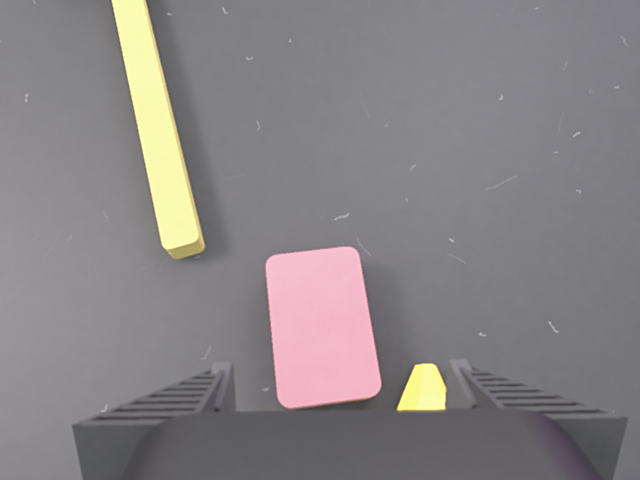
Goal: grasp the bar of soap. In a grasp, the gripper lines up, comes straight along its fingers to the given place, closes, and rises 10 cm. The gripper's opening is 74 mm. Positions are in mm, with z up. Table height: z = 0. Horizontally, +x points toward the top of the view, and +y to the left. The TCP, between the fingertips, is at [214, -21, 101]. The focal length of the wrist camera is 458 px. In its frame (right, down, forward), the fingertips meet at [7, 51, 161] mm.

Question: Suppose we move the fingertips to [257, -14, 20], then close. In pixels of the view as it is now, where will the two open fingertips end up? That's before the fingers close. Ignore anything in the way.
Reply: [251, 316] and [385, 315]

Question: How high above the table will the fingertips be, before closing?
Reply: 20 mm

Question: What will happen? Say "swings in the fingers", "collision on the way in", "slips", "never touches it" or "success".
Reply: success

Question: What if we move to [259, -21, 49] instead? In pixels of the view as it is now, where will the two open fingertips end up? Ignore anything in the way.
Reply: [258, 300] and [408, 299]

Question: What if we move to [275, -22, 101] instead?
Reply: [247, 228] and [432, 227]

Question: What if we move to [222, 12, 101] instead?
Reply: [143, 363] and [351, 360]

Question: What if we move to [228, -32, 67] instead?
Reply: [276, 358] and [447, 356]
